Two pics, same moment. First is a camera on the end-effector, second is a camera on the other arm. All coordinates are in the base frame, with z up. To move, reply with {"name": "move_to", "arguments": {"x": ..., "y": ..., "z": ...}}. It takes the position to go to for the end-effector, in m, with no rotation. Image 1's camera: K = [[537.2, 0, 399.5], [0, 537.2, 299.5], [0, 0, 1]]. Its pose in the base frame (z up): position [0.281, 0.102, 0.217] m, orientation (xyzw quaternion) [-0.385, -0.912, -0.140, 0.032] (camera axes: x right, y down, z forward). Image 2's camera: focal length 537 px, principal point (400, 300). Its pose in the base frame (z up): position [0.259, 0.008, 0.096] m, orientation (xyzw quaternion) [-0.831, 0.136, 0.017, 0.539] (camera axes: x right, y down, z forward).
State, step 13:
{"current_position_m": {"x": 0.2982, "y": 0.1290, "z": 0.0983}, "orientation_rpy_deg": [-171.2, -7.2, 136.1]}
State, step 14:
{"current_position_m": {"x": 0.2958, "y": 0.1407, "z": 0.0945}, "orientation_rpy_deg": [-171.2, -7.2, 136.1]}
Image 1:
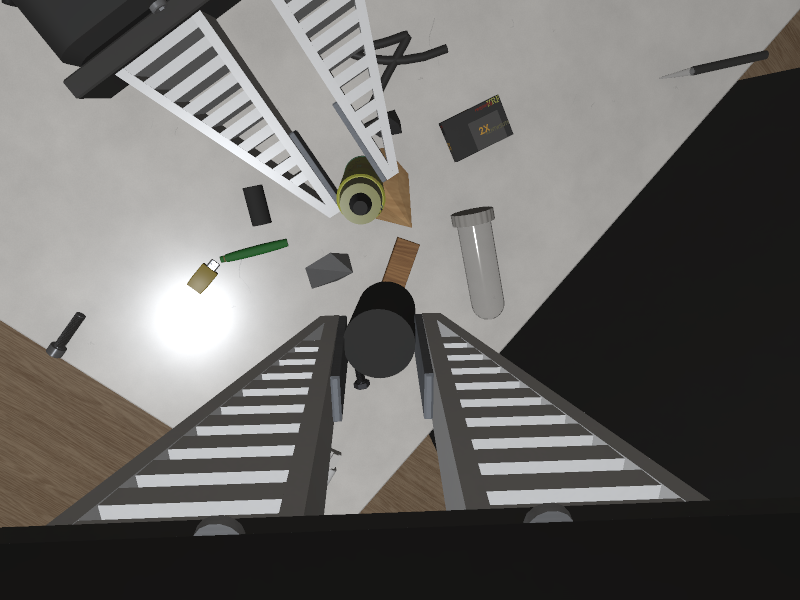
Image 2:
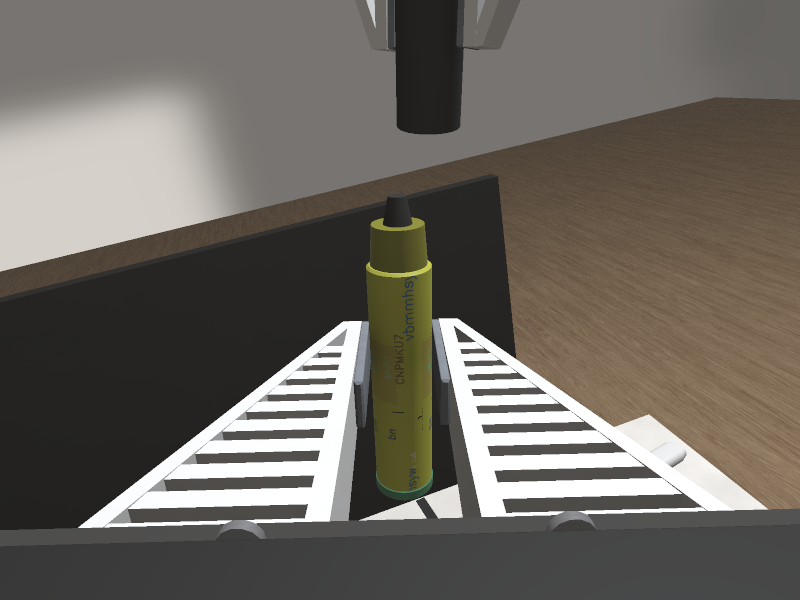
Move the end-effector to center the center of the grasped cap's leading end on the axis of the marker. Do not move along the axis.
{"name": "move_to", "arguments": {"x": 0.2830, "y": 0.1178, "z": 0.0965}}
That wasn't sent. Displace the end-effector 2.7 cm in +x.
{"name": "move_to", "arguments": {"x": 0.3228, "y": 0.1407, "z": 0.0945}}
